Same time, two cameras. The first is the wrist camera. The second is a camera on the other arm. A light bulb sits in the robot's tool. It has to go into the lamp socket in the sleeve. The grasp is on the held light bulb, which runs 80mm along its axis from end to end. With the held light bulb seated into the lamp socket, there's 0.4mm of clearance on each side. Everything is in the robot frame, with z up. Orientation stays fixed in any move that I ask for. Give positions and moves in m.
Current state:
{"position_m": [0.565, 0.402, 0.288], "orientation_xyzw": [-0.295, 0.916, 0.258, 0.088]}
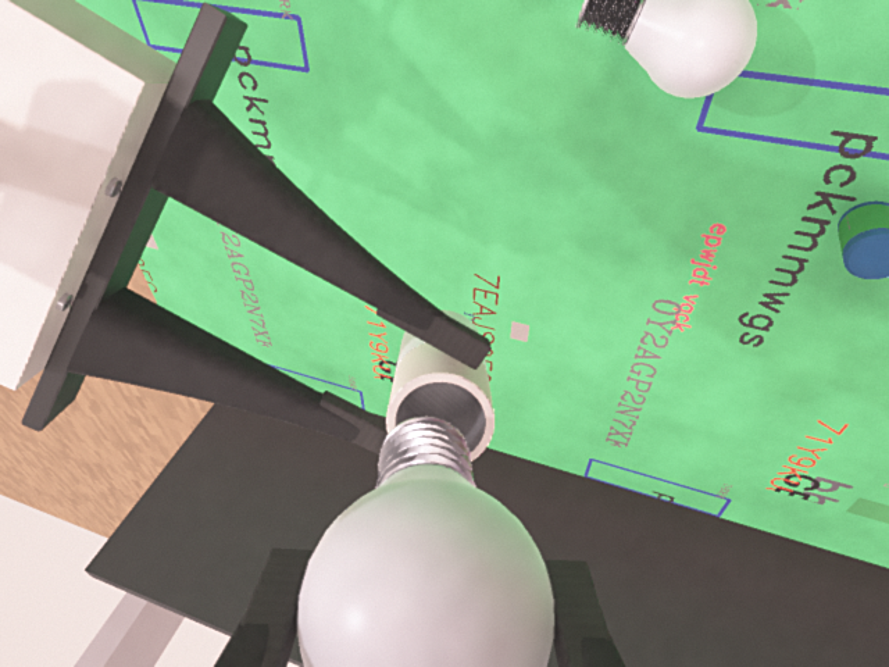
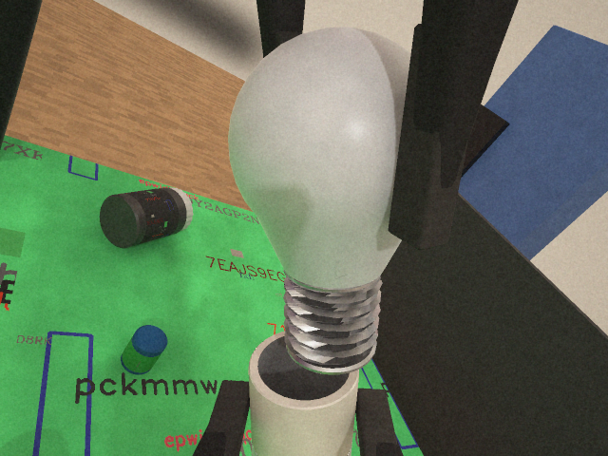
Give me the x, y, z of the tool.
[0.565, 0.402, 0.288]
